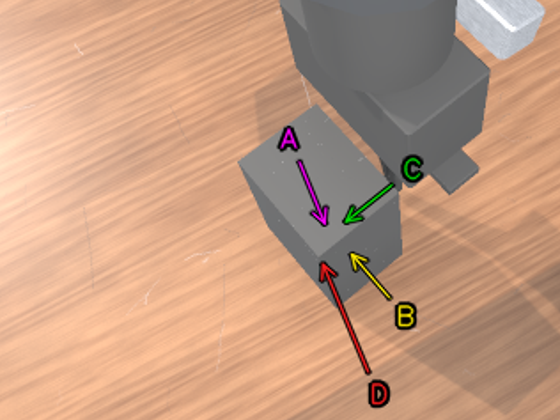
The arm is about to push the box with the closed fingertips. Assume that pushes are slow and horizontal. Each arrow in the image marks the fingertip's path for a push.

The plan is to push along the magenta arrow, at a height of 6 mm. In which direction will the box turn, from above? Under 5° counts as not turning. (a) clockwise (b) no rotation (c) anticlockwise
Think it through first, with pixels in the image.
The push goes from (299, 161) to (324, 223).
In the image, it goes mostly down.
The center of mass is at (326, 211). Projected to the push's height, it's at (333, 236).
The push's line passes through the center of mass.
Pushing down, through the center of mass, slides it with almost no turn.
Answer: b
